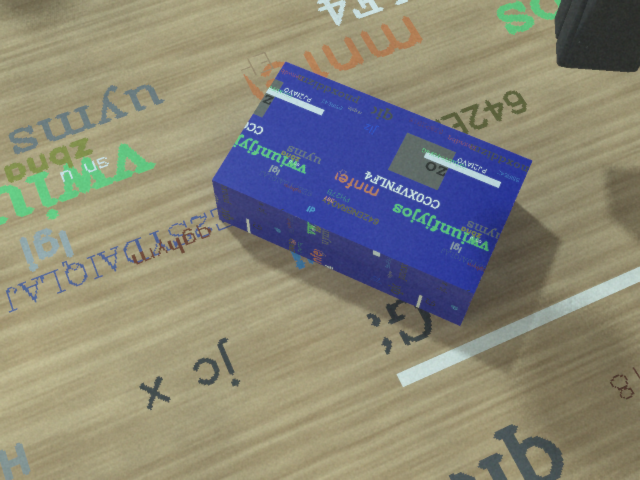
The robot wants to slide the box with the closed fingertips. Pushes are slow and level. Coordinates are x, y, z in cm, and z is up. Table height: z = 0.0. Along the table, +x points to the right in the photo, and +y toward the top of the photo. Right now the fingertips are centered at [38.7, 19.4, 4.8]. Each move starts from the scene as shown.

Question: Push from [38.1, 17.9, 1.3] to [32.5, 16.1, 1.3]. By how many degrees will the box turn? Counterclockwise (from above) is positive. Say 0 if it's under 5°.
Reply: -28

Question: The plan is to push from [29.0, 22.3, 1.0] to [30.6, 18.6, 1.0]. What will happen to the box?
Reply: It slides, and turns counterclockwise by about 20° (seen from above).

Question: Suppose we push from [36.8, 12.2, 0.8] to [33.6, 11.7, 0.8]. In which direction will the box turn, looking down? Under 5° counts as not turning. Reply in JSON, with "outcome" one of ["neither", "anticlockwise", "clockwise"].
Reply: {"outcome": "clockwise"}

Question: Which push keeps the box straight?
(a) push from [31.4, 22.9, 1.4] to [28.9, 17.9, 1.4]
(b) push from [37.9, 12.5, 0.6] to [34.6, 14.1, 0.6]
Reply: (b)

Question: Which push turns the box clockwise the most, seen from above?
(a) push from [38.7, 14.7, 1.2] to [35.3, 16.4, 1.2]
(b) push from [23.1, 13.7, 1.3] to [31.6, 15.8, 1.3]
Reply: (b)
